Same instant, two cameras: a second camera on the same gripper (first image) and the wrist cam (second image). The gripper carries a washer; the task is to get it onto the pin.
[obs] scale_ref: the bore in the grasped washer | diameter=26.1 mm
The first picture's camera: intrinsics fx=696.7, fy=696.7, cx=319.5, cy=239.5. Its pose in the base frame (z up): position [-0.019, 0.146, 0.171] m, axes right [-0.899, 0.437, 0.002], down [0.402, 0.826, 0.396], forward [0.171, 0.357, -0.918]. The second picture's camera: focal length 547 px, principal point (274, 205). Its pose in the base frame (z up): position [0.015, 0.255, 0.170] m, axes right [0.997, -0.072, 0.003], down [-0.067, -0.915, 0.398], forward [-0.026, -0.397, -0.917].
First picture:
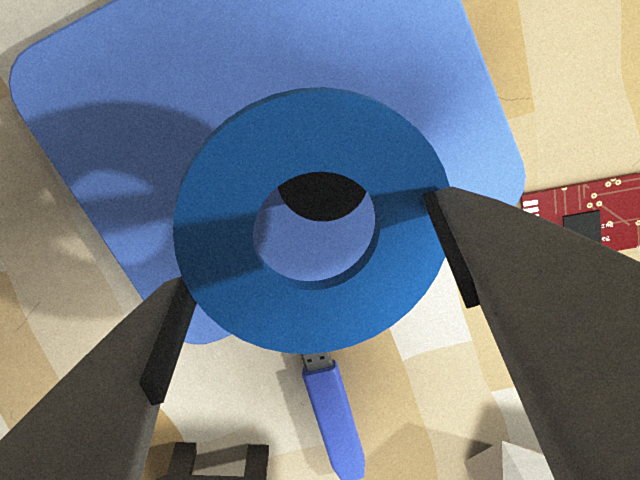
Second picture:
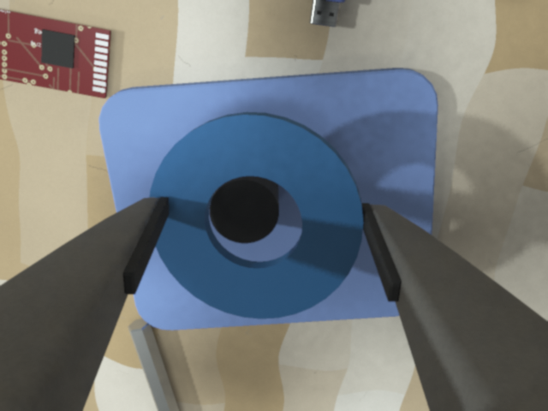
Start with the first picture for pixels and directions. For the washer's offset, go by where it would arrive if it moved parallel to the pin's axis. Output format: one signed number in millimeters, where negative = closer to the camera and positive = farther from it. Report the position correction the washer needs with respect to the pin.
-5.7

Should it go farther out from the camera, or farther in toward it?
Farther in toward the camera, 5.7 mm.

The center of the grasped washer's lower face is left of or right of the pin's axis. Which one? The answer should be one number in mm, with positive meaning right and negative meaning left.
-1.9

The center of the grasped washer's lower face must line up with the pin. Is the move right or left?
right

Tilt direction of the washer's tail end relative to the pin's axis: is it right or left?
right

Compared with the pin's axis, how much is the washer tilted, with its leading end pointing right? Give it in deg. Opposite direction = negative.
-9
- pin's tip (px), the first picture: (322, 178)
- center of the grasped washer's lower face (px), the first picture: (314, 225)
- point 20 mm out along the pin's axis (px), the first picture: (323, 210)
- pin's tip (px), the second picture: (244, 212)
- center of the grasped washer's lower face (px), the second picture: (255, 217)
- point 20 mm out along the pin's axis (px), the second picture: (240, 243)
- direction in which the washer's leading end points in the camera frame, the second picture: [0.15, -0.33, 0.93]
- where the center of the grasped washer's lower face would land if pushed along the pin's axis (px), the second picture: (257, 198)
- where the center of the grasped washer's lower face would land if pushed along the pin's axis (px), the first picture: (314, 202)

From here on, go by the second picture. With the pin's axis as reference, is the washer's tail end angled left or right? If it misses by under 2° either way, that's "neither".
left

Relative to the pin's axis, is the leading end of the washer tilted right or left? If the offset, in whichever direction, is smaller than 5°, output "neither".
right

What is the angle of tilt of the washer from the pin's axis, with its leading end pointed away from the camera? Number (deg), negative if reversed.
3

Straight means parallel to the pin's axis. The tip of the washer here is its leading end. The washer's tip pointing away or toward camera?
away
